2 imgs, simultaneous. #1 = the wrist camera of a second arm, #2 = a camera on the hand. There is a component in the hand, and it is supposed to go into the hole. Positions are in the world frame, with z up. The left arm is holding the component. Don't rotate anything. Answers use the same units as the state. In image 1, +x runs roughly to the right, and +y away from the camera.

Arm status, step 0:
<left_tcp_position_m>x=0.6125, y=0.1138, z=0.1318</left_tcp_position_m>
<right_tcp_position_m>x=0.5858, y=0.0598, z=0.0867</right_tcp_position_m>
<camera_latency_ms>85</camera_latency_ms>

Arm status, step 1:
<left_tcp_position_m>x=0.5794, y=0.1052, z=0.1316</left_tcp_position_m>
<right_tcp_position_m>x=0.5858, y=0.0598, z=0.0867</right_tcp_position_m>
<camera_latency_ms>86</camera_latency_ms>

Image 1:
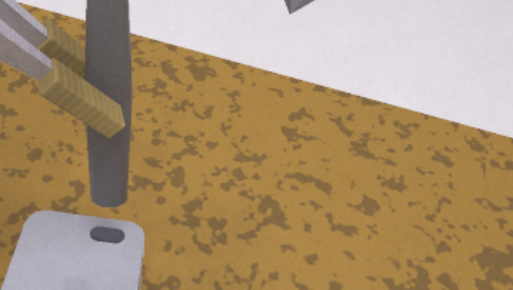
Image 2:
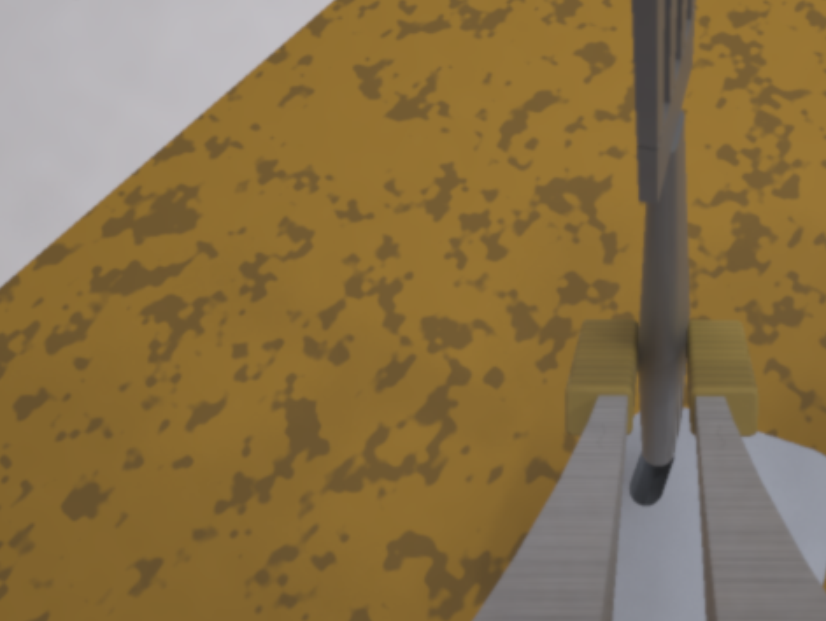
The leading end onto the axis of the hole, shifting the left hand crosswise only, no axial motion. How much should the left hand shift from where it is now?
x=-0.0014, y=0.0039, z=0.0000
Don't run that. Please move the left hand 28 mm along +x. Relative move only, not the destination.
x=0.0280, y=0.0000, z=0.0000
